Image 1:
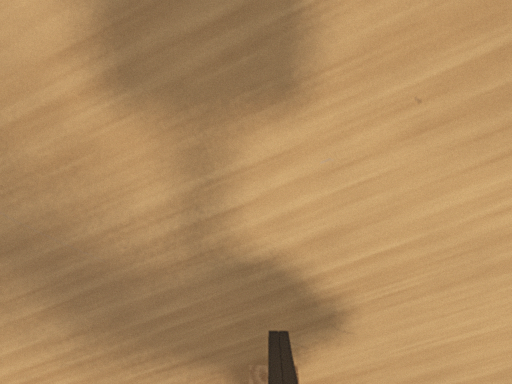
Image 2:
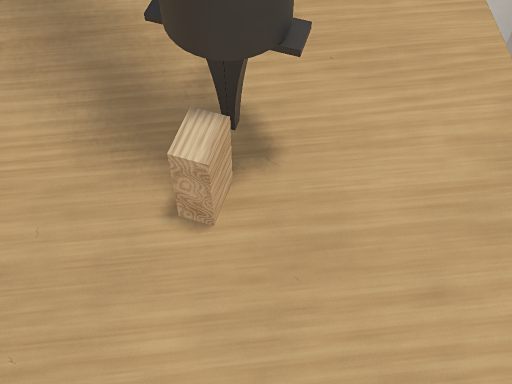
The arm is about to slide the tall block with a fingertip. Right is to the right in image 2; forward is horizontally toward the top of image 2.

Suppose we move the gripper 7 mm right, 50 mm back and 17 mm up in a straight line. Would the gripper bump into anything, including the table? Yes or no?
Yes
